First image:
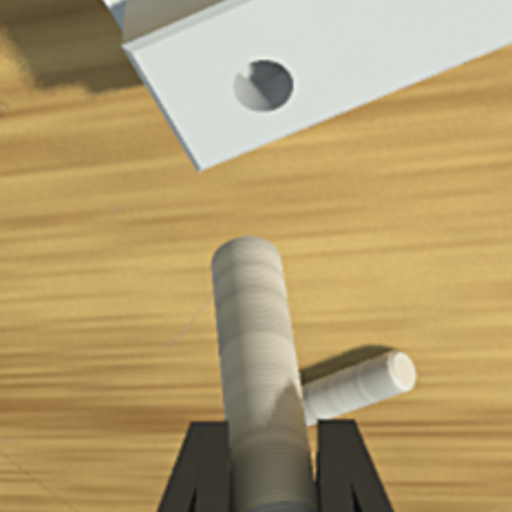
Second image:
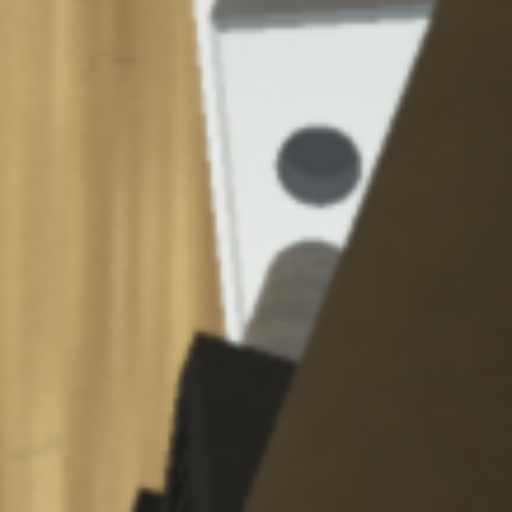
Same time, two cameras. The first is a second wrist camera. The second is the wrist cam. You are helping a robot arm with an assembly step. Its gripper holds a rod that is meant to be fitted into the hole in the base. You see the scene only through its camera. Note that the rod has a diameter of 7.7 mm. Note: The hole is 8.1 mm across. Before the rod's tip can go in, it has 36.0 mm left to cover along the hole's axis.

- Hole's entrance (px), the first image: (263, 86)
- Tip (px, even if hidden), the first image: (245, 257)
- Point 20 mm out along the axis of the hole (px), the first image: (271, 172)
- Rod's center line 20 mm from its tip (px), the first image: (262, 397)
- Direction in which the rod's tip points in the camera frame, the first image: [-0.09, -0.62, 0.78]
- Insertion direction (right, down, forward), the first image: [-0.04, -0.56, 0.83]
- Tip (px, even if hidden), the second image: (316, 282)
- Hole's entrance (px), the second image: (319, 166)
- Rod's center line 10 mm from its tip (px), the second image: (299, 338)
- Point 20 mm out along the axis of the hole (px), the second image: (310, 247)
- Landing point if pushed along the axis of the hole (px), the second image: (330, 130)
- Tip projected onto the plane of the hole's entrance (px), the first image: (235, 88)
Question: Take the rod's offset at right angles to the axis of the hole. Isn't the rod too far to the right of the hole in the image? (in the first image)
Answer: No
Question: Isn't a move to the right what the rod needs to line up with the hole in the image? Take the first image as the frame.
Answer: Yes
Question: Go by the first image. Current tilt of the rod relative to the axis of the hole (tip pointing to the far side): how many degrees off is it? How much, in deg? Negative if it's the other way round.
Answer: -4.3
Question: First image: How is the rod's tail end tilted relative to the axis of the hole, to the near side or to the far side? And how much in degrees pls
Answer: Far side, 4.3°
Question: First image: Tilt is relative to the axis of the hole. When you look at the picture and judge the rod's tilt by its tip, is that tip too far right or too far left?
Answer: The tip is too far left.
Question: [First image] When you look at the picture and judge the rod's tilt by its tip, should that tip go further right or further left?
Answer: The tip should go further right.
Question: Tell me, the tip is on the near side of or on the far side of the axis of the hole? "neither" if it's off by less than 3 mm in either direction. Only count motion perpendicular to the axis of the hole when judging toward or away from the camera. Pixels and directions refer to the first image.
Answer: neither
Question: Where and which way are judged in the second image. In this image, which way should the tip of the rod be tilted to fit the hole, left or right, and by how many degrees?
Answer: Left, 4.7 degrees
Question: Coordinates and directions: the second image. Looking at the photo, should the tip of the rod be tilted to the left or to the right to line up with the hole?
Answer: To the left.
